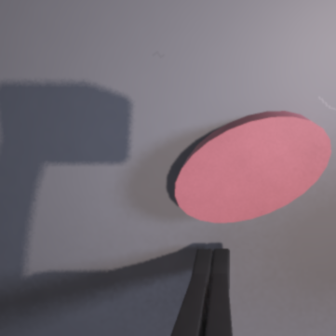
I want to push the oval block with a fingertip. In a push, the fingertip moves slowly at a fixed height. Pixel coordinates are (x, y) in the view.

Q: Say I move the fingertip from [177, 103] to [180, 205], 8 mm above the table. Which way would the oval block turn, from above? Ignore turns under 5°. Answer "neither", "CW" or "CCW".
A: CCW
